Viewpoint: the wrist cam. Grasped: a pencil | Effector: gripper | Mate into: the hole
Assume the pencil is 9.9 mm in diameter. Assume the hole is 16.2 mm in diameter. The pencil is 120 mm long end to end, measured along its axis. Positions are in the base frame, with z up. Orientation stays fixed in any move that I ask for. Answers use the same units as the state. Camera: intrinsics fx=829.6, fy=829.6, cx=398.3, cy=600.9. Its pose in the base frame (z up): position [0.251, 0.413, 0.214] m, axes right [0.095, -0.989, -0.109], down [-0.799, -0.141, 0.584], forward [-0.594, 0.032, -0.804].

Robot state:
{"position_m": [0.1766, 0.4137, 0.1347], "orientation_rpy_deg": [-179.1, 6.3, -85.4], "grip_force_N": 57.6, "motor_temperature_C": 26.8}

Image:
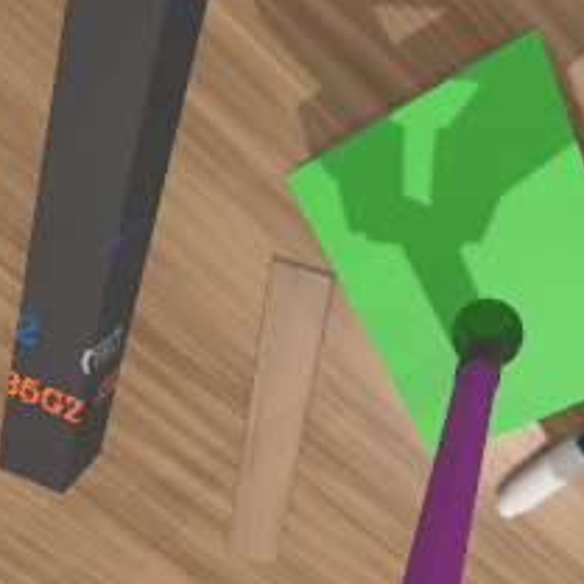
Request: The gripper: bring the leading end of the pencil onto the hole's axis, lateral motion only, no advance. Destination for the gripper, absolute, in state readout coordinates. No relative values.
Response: [0.1815, 0.4132, 0.1347]

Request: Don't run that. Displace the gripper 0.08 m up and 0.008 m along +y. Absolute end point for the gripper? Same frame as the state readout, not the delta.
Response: [0.1766, 0.4217, 0.2147]
